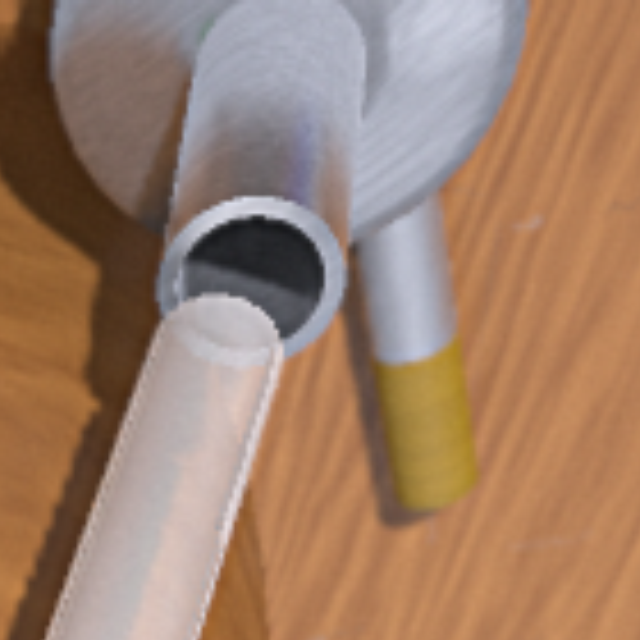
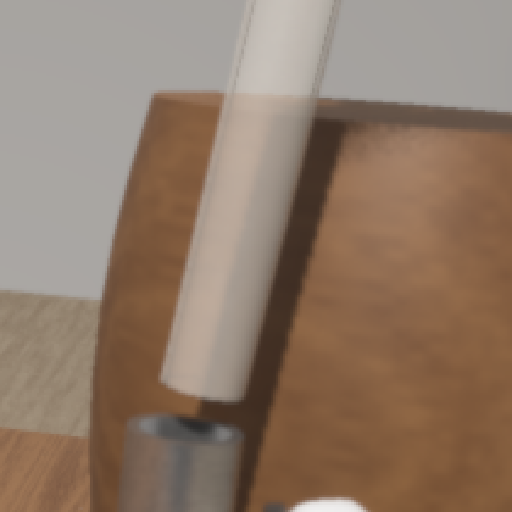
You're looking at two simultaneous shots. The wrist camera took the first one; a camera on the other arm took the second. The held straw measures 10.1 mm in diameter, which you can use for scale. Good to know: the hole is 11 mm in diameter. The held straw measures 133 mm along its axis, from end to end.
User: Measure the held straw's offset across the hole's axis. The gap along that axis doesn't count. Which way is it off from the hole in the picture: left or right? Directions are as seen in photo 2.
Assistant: Right

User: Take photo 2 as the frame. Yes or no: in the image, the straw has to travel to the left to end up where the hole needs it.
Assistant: Yes

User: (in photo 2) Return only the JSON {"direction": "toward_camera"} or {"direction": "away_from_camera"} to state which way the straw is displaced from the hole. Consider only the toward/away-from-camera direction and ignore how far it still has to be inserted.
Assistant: {"direction": "away_from_camera"}

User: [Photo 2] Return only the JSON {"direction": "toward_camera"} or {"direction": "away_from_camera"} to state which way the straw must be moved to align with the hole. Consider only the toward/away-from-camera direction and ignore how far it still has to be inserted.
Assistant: {"direction": "toward_camera"}

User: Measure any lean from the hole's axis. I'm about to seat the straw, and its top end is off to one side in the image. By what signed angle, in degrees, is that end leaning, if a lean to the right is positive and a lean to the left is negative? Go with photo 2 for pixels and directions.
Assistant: 6°

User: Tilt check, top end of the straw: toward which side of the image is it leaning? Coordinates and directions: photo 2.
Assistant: Right
